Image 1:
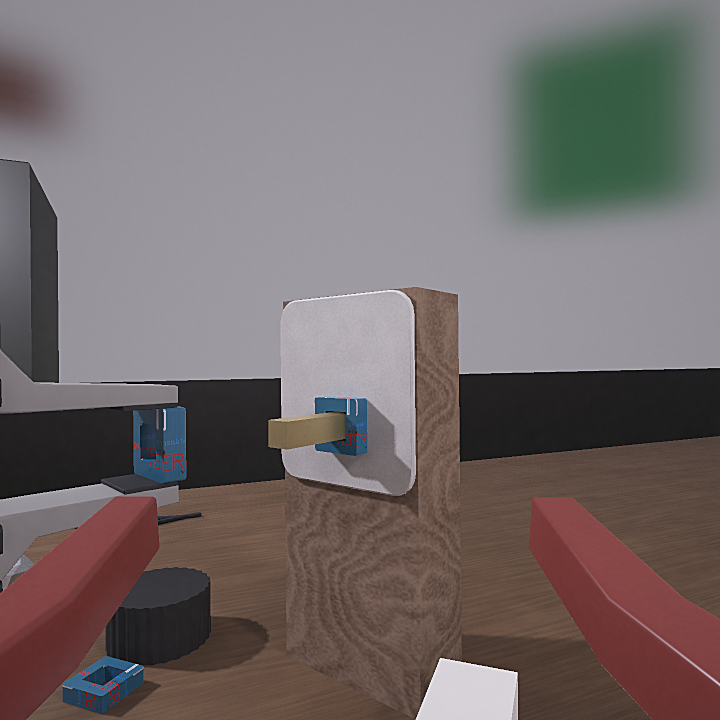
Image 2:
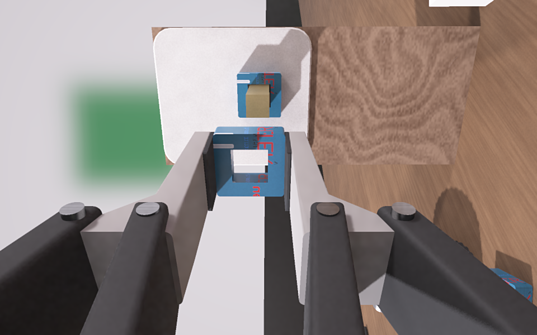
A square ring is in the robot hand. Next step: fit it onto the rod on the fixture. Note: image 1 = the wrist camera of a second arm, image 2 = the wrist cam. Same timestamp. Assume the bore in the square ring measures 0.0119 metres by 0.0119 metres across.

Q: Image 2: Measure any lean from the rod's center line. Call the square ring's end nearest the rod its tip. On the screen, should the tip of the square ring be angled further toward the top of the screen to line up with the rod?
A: No
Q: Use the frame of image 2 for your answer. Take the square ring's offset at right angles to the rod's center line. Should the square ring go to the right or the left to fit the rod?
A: It should go to the right.
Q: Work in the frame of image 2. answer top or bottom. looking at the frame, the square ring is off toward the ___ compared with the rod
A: bottom
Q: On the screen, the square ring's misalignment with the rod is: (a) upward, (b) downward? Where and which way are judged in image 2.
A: (b) downward
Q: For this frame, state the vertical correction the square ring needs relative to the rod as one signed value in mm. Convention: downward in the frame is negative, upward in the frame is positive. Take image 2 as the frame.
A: +11 mm
